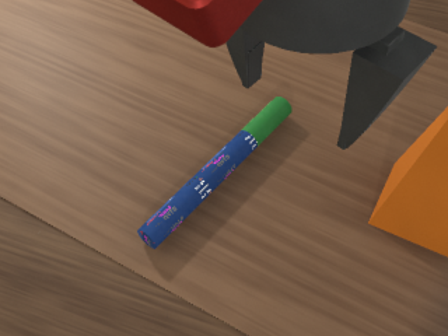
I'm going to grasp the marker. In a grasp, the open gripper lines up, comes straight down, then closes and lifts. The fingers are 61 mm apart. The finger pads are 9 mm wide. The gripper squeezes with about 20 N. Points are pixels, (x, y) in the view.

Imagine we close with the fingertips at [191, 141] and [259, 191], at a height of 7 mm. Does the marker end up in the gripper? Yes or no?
Yes
